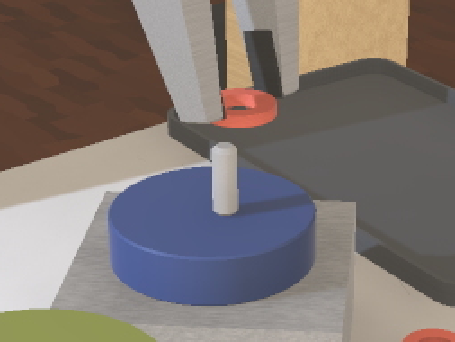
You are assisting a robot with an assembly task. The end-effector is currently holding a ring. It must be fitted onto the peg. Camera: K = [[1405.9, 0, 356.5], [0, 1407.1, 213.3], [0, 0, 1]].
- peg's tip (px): (224,145)
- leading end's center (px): (238,114)
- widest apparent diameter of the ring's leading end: 75 px
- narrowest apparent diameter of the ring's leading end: 28 px
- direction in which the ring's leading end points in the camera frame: [-0.03, 0.90, 0.43]
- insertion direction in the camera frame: [-0.02, 0.89, 0.45]
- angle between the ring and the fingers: 14°
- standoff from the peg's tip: 12 mm
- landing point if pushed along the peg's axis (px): (239,146)
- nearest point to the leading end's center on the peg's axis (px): (223,112)
